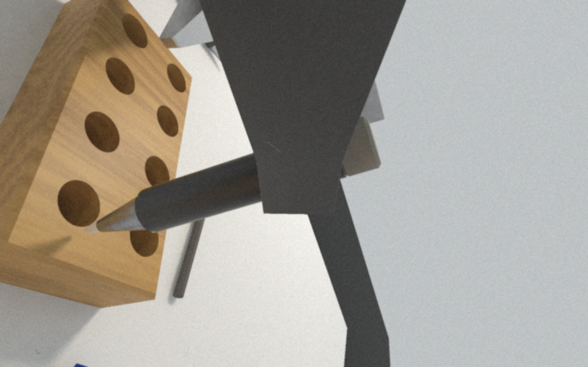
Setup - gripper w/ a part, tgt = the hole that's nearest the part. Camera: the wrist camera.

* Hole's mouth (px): (80, 203)
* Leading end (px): (85, 230)
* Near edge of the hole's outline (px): (58, 207)
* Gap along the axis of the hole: 3.7 mm
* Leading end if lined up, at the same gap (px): (87, 201)
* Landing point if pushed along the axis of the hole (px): (78, 232)
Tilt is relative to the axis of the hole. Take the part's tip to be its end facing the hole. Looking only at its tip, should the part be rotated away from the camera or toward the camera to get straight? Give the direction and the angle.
Away from the camera, 2.1°
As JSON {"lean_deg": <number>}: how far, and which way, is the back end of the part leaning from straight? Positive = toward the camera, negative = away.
{"lean_deg": -2.1}
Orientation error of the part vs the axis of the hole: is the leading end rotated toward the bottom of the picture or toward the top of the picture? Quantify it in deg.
2.7° down
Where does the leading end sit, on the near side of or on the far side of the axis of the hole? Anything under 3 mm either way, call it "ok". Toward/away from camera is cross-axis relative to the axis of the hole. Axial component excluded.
Near side
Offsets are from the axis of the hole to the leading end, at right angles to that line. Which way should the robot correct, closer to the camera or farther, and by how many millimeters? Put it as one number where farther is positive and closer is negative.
+4.4 mm
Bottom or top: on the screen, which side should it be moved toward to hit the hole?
top
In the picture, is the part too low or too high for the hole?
It's too low in the picture.
